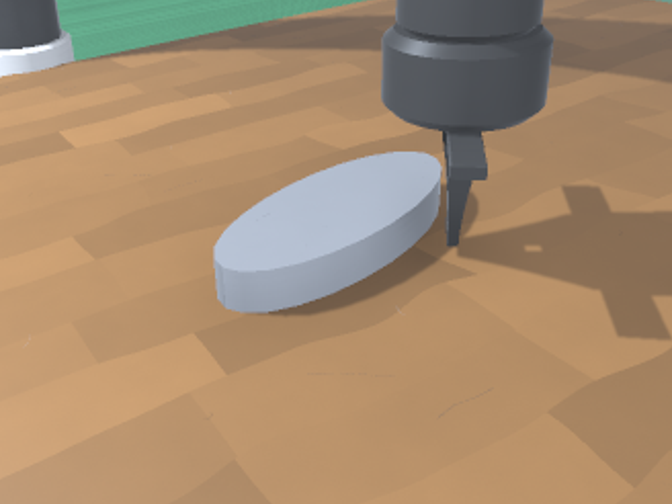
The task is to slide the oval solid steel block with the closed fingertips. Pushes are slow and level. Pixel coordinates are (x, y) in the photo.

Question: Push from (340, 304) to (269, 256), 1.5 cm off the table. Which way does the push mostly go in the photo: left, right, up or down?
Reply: left

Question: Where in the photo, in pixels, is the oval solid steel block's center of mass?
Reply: (337, 222)

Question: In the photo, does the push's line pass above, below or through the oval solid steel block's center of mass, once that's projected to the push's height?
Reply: Below it

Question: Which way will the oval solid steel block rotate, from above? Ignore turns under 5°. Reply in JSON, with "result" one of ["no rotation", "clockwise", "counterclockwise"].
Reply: {"result": "clockwise"}
